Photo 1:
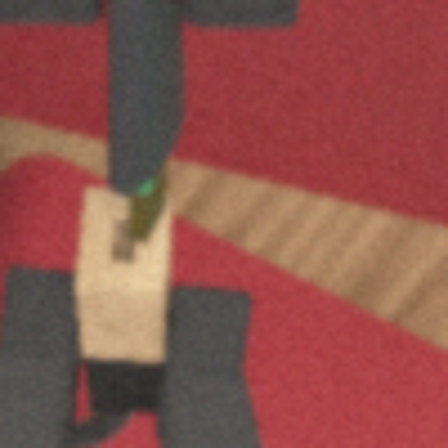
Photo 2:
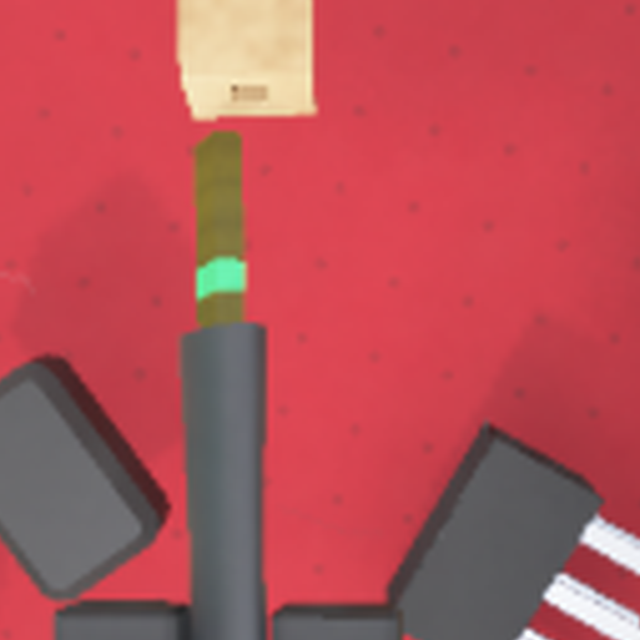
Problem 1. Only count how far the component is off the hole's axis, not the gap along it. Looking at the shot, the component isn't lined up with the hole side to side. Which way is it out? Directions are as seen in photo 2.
Left
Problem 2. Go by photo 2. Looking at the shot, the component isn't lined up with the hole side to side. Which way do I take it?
Right
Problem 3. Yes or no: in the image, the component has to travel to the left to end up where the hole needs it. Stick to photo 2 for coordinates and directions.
No
